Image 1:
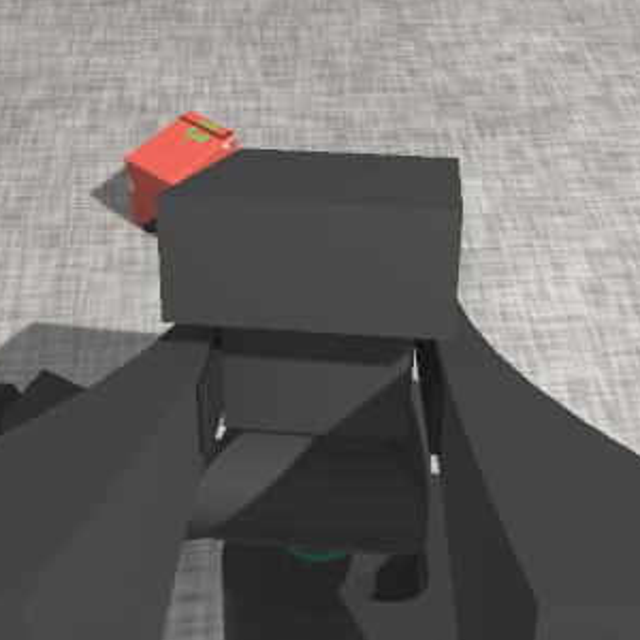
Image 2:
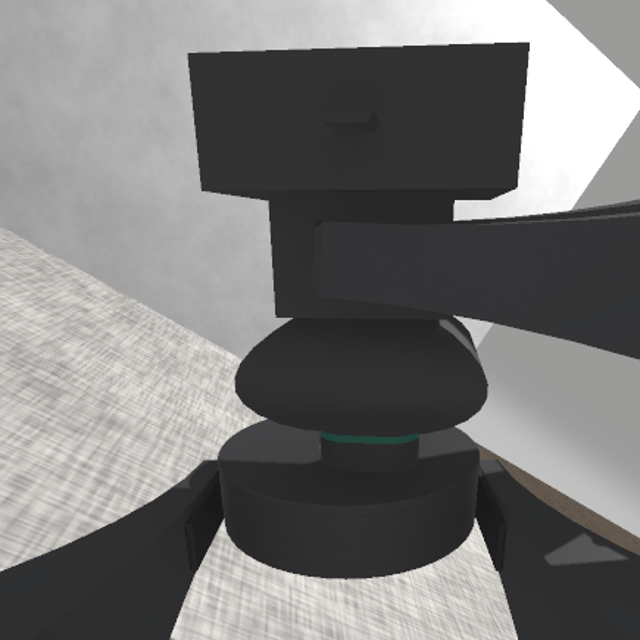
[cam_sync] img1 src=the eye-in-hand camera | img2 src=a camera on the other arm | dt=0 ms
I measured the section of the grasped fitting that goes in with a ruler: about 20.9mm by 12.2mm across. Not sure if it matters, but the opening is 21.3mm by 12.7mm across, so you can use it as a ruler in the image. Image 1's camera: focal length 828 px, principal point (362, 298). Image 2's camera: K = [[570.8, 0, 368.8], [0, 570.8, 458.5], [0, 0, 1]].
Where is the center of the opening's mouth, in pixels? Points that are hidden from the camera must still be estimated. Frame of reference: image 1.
(387, 560)
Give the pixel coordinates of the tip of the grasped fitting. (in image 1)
(323, 556)
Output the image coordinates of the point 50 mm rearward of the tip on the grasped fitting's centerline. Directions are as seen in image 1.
(329, 290)
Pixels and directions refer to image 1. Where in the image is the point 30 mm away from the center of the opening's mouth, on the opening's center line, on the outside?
(392, 409)
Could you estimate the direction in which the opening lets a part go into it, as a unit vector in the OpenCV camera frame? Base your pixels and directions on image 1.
[-0.02, 0.95, 0.31]
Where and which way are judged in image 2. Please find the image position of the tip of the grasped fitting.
(369, 461)
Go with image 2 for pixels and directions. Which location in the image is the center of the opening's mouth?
(368, 445)
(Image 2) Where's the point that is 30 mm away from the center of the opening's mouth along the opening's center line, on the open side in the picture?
(368, 313)
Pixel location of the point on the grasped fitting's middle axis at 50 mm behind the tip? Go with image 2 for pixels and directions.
(368, 205)
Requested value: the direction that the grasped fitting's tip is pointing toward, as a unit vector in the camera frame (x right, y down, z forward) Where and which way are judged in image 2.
[0.00, 0.93, 0.38]
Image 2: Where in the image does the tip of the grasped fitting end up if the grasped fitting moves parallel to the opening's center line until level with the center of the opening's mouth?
(369, 465)
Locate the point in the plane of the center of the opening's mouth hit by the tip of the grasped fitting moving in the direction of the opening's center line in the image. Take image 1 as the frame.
(323, 560)
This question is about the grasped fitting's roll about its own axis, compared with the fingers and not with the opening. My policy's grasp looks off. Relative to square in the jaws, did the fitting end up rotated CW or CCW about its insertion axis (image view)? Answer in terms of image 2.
CW
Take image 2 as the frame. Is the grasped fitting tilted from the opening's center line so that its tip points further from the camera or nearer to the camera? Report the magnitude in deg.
nearer, 1 degree
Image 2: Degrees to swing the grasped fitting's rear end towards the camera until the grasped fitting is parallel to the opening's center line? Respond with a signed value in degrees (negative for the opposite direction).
1
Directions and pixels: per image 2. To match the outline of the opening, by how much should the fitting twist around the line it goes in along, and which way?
Anticlockwise, 6°.
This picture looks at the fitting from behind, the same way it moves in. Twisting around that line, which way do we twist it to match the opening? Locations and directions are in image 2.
Counterclockwise.
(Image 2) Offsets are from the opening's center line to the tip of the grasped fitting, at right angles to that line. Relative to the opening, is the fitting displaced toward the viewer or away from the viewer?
Toward the viewer
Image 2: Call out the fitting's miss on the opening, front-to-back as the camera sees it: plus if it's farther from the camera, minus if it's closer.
-11 mm
